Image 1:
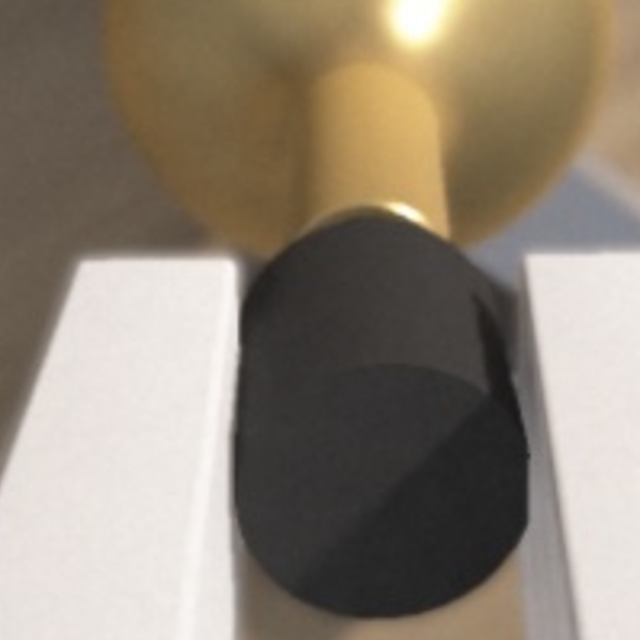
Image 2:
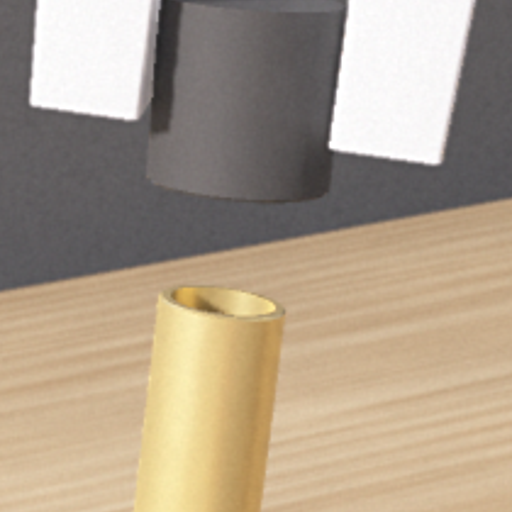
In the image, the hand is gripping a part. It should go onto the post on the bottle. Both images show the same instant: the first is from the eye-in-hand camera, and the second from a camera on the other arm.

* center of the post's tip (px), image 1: (367, 279)
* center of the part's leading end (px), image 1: (367, 334)
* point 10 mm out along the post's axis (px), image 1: (370, 373)
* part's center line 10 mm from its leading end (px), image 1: (379, 441)
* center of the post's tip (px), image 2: (222, 301)
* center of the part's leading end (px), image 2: (237, 184)
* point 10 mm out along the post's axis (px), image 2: (237, 177)
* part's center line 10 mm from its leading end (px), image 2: (247, 56)
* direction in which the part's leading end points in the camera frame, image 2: [-0.06, 0.99, 0.14]
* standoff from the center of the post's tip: 9.9 mm
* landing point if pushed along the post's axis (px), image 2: (222, 308)
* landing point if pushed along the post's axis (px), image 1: (364, 243)

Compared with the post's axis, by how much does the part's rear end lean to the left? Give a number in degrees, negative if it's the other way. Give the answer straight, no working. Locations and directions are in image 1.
-2.5

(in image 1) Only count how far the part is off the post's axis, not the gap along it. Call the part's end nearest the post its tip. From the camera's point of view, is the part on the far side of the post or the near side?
The near side

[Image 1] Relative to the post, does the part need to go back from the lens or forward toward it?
Back from the lens, 2.4 mm.
